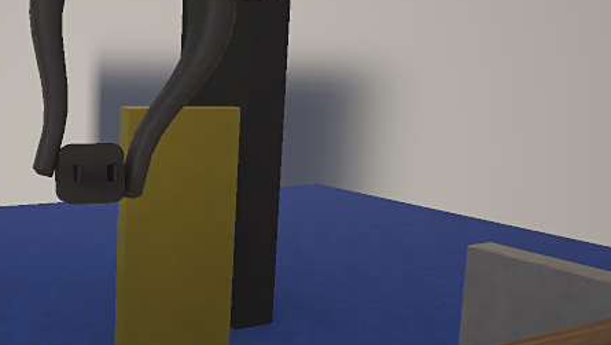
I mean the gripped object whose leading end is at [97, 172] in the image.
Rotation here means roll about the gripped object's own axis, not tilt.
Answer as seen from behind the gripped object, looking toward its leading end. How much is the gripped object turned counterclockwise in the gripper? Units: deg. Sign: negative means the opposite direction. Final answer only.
-16

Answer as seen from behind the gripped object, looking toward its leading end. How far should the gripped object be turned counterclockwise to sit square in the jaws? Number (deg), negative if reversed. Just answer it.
16
